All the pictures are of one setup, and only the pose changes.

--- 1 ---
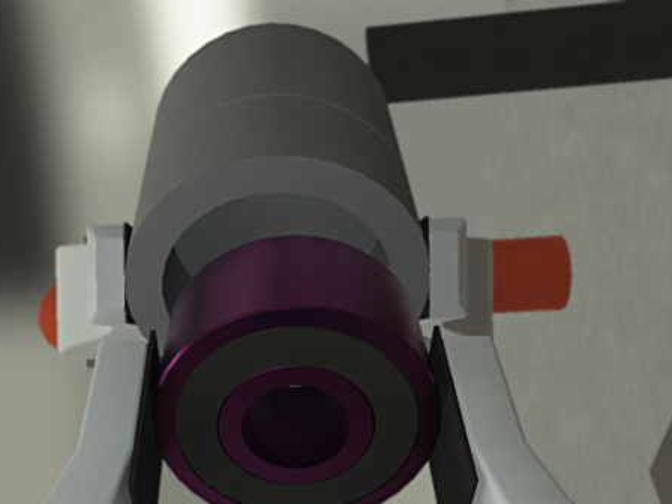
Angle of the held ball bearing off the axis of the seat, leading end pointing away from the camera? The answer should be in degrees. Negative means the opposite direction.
8
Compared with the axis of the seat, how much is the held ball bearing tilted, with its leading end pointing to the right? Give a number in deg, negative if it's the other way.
1
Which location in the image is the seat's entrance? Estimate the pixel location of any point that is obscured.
(276, 292)
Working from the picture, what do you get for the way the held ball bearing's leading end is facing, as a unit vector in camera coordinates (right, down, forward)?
[0.03, -0.59, 0.81]

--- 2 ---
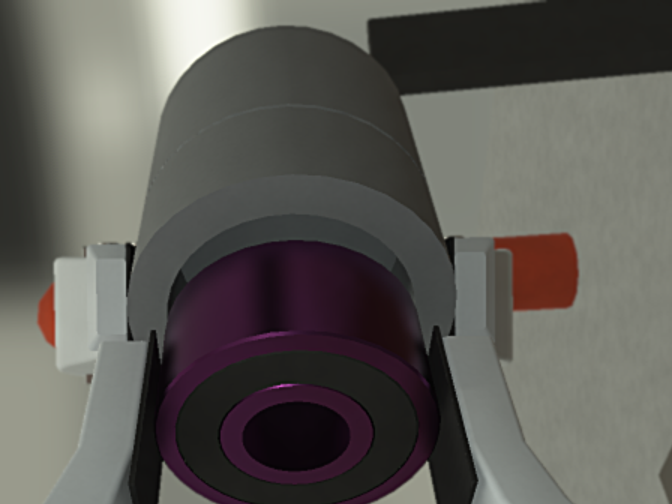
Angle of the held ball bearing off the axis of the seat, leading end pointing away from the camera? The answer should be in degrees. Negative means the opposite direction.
0
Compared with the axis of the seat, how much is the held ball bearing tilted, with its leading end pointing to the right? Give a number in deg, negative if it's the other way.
0
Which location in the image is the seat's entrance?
(290, 318)
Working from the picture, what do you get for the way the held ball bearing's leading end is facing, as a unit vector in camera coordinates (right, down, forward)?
[0.01, -0.70, 0.72]

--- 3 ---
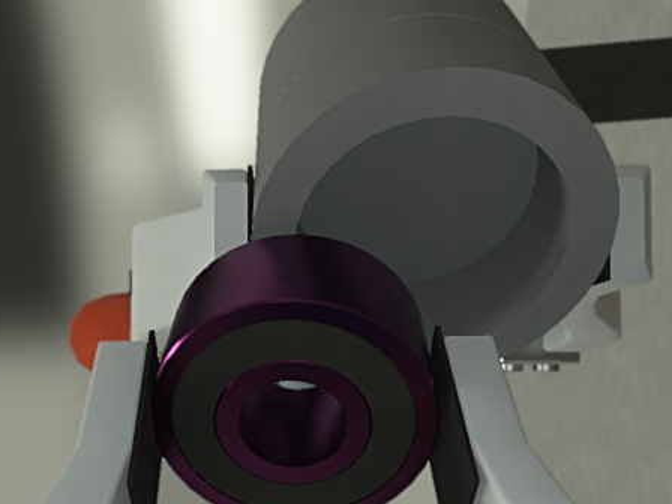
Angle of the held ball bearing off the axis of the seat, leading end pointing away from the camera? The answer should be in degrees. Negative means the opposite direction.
8
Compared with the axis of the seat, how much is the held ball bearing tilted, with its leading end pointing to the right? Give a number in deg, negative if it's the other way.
2
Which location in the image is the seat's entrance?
(429, 246)
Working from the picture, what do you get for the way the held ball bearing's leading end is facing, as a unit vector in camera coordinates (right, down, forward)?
[0.09, -0.55, 0.83]

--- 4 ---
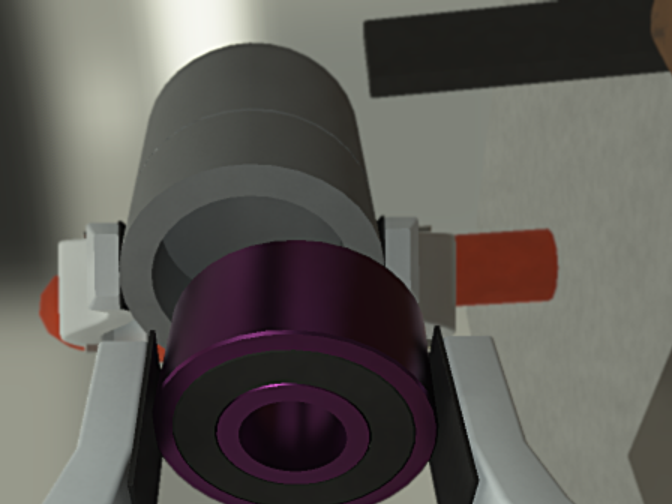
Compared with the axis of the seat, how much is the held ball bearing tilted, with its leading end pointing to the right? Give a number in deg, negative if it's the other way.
4
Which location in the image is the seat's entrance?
(251, 282)
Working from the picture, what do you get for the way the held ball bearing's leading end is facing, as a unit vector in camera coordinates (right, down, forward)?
[0.08, -0.69, 0.71]
